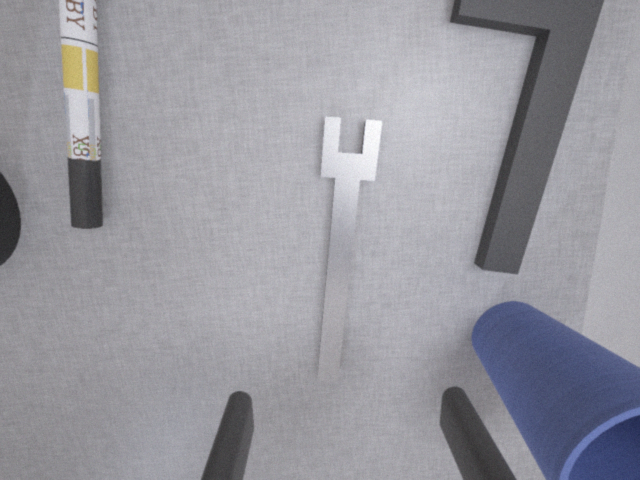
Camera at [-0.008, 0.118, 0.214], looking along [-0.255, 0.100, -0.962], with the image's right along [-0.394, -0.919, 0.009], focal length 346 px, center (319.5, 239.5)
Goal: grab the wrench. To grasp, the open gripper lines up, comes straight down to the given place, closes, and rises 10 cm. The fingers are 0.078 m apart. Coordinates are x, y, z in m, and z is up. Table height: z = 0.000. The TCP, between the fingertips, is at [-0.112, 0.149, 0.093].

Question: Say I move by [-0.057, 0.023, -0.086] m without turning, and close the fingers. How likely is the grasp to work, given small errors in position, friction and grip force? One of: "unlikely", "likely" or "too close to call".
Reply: unlikely

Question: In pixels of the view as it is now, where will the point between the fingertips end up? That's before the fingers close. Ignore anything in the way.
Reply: [337, 391]

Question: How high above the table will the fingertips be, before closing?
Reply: 0.007 m
